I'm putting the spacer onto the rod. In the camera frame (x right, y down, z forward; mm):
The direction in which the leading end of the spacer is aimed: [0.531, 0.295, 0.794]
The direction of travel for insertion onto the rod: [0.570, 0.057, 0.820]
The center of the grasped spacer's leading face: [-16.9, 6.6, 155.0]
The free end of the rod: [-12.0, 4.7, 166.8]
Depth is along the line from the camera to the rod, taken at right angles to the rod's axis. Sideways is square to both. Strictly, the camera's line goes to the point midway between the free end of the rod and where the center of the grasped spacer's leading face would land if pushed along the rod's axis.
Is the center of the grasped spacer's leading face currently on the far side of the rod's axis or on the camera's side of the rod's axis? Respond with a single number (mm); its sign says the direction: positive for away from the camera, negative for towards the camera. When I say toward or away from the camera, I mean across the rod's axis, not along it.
-2.8
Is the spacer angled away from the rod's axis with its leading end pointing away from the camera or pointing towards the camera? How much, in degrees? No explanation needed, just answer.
away, 1 deg
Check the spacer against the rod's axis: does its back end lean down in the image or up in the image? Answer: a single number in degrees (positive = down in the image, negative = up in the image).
-14
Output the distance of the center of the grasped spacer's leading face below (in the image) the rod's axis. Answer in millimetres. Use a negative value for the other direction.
+2.5
